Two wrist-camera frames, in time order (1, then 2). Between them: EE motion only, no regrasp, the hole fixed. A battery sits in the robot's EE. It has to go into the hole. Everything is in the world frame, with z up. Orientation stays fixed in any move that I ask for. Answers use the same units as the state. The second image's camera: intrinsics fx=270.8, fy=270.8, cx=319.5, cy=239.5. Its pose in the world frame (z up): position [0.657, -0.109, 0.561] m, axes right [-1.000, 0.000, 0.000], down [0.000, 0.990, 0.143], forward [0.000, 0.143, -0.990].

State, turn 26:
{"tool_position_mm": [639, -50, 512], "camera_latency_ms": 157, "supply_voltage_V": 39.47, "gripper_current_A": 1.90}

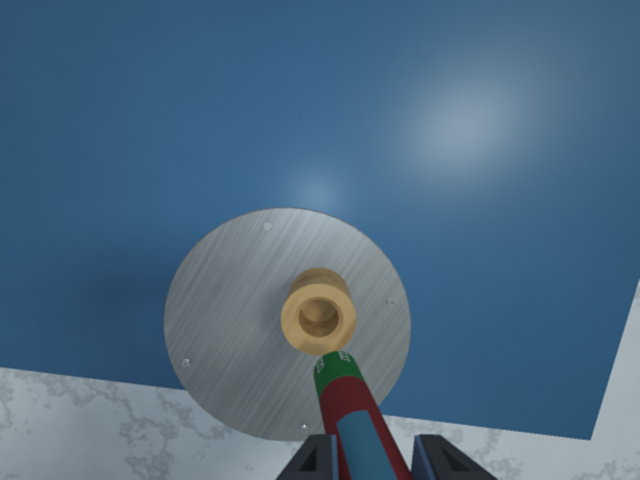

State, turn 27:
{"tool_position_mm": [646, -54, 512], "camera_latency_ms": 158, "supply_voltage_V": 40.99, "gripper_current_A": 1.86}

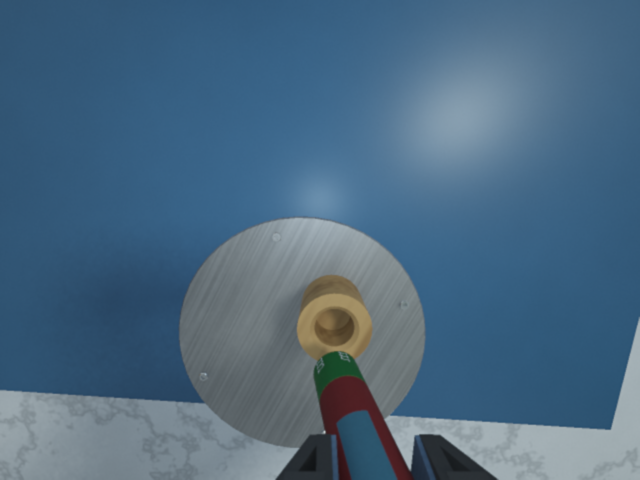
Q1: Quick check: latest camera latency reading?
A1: 158 ms
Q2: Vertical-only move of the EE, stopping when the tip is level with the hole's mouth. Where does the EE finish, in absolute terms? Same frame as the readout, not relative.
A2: [646, -54, 499]
